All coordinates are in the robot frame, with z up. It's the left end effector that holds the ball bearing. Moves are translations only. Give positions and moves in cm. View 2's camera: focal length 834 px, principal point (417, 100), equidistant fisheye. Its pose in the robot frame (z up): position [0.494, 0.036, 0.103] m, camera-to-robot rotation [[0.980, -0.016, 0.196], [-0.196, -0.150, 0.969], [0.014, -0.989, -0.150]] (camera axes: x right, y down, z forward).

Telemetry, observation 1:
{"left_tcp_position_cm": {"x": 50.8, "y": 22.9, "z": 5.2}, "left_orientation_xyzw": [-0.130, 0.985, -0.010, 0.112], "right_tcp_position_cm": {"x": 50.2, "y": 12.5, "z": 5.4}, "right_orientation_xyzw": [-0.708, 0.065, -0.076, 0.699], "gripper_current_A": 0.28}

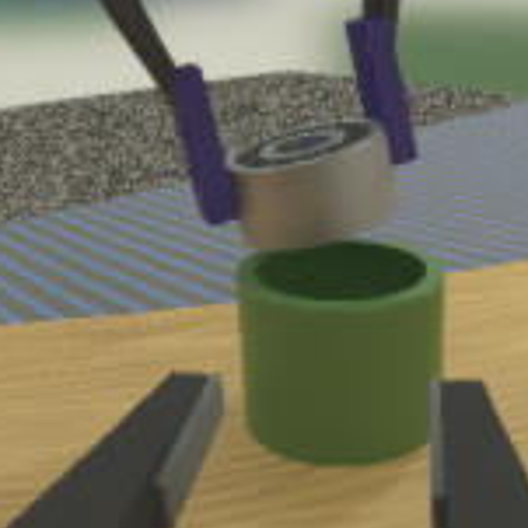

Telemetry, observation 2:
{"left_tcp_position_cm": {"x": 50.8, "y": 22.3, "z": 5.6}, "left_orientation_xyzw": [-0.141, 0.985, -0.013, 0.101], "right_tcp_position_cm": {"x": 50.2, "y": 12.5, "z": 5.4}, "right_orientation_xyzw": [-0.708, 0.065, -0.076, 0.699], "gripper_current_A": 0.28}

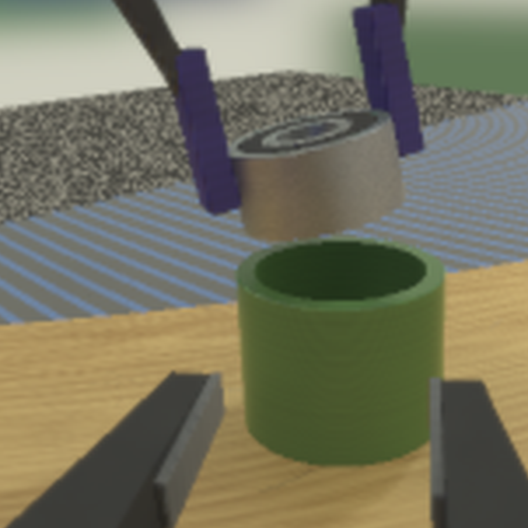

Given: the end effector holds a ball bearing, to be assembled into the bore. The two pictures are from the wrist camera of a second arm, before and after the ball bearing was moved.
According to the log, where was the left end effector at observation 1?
{"x": 50.8, "y": 22.9, "z": 5.2}

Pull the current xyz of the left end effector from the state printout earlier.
{"x": 50.8, "y": 22.3, "z": 5.6}

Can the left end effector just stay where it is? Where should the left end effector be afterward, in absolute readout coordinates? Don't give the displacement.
{"x": 50.8, "y": 22.3, "z": 5.6}
